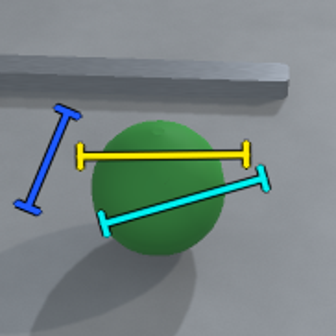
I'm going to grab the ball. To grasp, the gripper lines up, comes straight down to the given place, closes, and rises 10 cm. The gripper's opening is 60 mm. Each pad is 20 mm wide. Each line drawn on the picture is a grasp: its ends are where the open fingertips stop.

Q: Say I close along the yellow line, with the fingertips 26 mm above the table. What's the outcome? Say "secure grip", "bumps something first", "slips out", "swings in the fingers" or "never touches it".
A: secure grip
